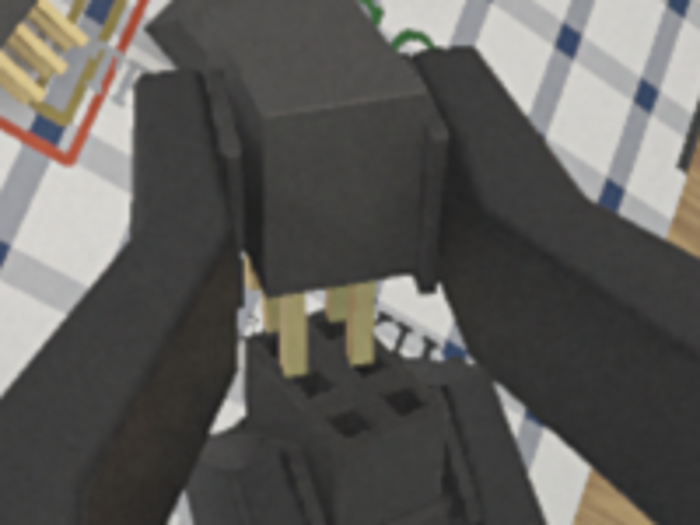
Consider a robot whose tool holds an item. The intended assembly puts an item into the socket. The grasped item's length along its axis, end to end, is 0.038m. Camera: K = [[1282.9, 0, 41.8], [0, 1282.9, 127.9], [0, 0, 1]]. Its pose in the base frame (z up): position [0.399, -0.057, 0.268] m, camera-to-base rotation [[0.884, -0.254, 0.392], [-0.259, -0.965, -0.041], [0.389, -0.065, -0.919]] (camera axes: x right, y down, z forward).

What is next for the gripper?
Twist the item 15 degrees counterclockwise, as seen from its rear end. Shift the item 5 mm right and 4 mm away from the camera. Then push it straight in.
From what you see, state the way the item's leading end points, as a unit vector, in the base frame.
[0.08, -0.86, -0.50]
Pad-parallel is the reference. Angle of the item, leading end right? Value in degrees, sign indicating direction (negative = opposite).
0
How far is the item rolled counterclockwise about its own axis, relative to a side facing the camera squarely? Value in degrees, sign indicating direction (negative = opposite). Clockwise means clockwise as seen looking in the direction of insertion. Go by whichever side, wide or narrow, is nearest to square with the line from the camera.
18
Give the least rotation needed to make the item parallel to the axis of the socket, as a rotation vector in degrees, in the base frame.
[0, 0, 0]
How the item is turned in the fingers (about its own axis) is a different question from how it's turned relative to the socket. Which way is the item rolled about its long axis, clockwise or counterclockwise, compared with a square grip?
counterclockwise
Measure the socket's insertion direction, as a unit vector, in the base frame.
[0.08, -0.86, -0.50]
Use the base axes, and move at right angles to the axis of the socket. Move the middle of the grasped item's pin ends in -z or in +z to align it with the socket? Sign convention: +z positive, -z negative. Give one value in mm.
0
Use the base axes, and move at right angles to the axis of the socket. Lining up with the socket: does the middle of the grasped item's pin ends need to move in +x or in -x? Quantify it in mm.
+x, 6 mm
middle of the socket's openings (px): (340, 371)
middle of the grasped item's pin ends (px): (305, 319)
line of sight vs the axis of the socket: 47 degrees
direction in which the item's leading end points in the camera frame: [0.10, 0.85, 0.52]
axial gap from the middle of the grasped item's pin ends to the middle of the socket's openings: 12 mm
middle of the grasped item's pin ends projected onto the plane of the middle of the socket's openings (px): (304, 388)
